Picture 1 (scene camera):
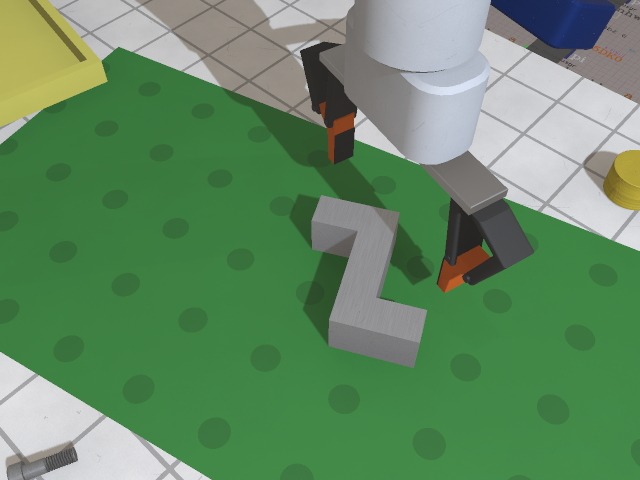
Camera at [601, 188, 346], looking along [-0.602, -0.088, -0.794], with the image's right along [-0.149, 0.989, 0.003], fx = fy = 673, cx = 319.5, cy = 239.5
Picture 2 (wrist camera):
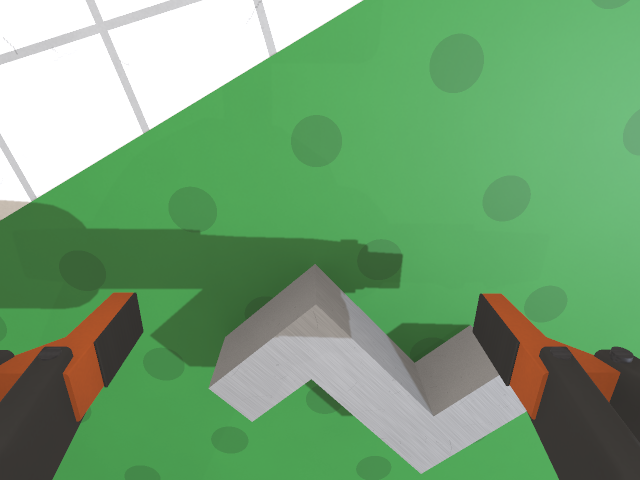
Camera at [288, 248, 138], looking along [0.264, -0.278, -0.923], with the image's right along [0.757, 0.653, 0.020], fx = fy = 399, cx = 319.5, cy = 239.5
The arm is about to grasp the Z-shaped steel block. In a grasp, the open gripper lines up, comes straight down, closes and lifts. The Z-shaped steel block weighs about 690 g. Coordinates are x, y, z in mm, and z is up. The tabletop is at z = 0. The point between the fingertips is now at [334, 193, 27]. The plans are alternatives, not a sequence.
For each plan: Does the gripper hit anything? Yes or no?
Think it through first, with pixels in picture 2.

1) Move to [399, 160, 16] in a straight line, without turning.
Path of the gripper's tip: [309, 312] to [376, 434]
Height above the table: 27 mm to 16 mm
After 18 mm, a finger hits the Z-shaped steel block at [495, 364].
Answer: Yes

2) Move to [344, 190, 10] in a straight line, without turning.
Path of the gripper's tip: [309, 312] to [325, 306]
Height above the table: 27 mm to 10 mm
Nothing is in the way.
Answer: No

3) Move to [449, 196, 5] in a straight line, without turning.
Path of the gripper's tip: [309, 312] to [509, 421]
Height above the table: 27 mm to 5 mm
After 31 mm, a finger hits the Z-shaped steel block at [220, 380].
Answer: Yes

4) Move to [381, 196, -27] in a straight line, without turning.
Path of the gripper's tip: [309, 312] to [387, 299]
Height above the table: 27 mm to -27 mm
After 36 mm, a finger hits the table at [216, 289].
Answer: Yes
